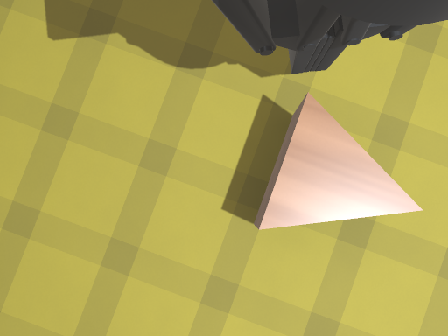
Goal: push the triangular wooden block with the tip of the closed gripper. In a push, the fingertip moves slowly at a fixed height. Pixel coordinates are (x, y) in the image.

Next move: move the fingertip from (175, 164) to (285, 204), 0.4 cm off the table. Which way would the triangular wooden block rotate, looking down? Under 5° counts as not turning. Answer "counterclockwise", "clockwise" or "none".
counterclockwise
